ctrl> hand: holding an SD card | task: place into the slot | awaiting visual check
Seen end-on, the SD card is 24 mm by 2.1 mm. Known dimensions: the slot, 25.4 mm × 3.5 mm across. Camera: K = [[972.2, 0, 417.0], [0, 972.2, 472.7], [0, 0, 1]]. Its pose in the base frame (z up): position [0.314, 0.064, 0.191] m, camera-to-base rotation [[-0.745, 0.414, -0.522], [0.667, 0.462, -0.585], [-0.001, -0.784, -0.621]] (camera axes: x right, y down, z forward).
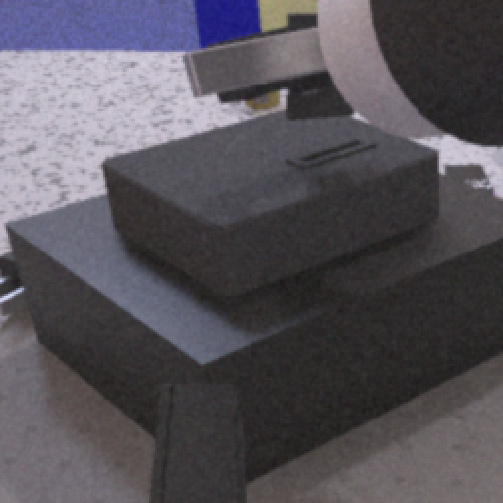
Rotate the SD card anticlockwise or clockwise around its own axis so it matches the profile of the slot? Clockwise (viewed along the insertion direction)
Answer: anticlockwise
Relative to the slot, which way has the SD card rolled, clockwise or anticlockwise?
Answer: clockwise
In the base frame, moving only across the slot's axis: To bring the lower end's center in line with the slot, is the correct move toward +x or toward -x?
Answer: -x
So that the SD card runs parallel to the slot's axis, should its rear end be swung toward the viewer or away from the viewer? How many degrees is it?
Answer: 2 degrees toward
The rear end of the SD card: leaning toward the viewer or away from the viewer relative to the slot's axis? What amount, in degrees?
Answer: 2 degrees away
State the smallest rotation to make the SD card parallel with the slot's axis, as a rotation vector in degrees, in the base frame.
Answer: [2, 5, 0]
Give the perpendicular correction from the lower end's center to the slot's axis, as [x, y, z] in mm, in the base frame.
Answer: [-3.1, 0.7, 0.0]
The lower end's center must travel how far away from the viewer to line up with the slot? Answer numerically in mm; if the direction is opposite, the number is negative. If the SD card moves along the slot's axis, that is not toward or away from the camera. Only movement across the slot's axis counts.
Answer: 1.2
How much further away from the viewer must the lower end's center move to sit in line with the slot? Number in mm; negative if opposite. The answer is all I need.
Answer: 1.2
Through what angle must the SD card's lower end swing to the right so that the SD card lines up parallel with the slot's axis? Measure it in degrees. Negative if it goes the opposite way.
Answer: 5
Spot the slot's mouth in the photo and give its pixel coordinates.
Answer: (331, 150)
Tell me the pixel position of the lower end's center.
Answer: (321, 117)
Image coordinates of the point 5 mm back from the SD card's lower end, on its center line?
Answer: (321, 102)
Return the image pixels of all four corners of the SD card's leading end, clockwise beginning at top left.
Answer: (286, 119), (351, 113), (354, 115), (289, 121)
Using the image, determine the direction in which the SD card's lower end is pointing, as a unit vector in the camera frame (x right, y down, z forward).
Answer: [-0.09, 0.80, 0.59]
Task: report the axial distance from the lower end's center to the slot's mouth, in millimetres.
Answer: 11.6
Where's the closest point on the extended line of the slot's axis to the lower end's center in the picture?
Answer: (329, 116)
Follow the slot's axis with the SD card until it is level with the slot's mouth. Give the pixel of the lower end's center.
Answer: (323, 152)
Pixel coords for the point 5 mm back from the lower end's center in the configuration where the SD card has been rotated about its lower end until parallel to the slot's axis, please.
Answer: (320, 102)
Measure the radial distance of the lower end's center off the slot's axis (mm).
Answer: 3.2
